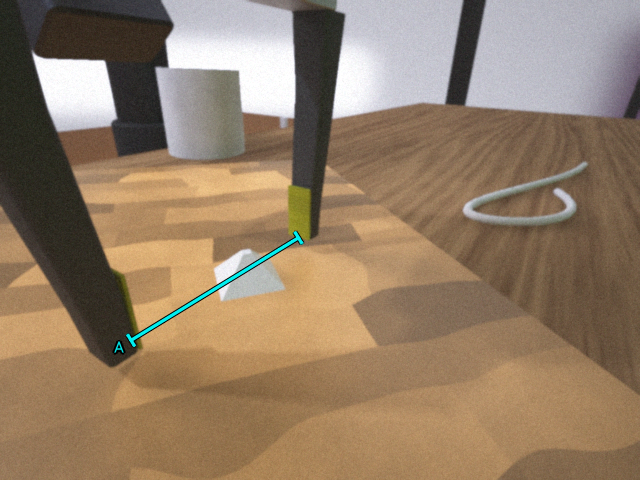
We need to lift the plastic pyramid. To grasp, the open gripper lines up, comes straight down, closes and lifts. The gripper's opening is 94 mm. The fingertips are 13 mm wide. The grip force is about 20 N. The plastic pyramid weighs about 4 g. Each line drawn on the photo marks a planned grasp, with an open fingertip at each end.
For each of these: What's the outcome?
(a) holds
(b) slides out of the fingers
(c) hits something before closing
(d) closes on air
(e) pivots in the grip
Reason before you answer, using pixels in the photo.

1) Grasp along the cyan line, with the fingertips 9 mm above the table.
Open fingertips: (131, 340) and (298, 237)
Way in: clear.
The fingers overlap it by 5 mm from their tips.
They meet a corner or a slope.
That's too steep for friction to hold.
Answer: b
